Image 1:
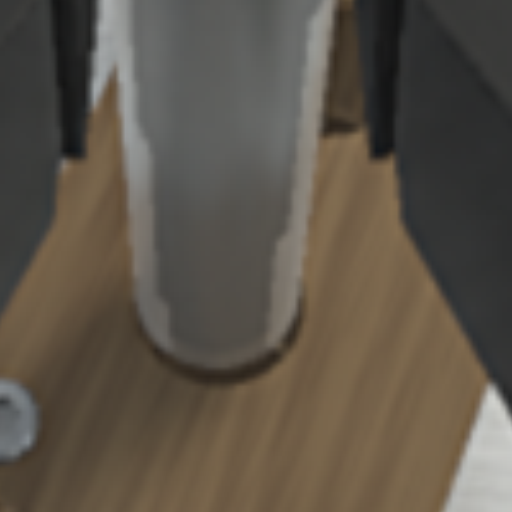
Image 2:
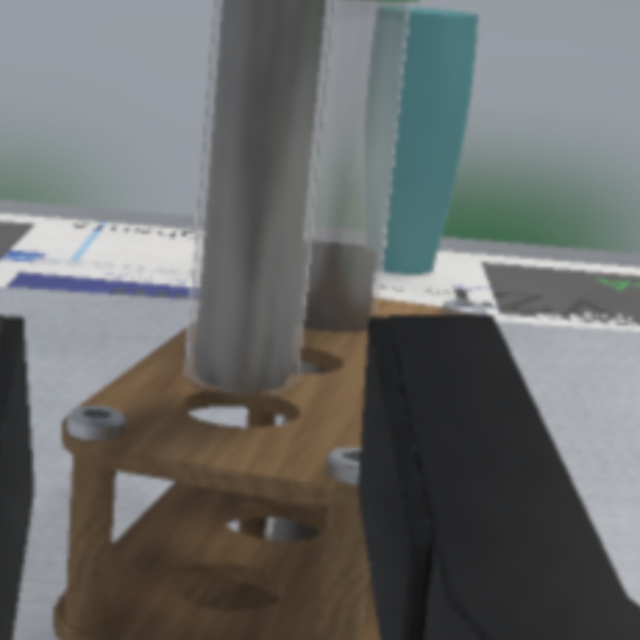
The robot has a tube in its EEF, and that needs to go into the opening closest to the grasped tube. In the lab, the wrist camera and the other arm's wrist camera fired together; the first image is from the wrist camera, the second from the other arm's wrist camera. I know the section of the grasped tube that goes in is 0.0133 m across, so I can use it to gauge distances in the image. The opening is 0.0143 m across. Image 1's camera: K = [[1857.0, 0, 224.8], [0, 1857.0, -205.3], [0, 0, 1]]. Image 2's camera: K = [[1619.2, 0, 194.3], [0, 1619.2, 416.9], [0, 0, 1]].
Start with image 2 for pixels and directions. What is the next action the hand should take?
It's lined up and straight, so slide it straight in.
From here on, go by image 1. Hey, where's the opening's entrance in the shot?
(220, 300)
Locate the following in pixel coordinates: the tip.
(217, 291)
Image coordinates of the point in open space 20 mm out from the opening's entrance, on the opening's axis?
(220, 206)
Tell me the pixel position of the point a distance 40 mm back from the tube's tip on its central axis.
(222, 71)
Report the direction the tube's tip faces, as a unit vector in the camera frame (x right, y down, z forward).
[-0.01, 0.57, 0.82]
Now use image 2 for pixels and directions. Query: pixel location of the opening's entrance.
(240, 407)
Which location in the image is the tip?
(240, 385)
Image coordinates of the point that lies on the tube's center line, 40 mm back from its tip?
(271, 37)
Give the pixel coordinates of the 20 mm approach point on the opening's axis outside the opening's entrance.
(253, 240)
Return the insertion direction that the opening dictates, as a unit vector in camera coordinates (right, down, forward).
[-0.07, 0.95, 0.31]
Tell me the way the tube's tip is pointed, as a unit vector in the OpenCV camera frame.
[-0.08, 0.95, 0.30]
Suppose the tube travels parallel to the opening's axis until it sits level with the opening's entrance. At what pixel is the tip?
(238, 408)
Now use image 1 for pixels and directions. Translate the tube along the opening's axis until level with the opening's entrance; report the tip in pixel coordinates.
(217, 303)
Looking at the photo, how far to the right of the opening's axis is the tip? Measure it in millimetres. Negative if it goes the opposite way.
0
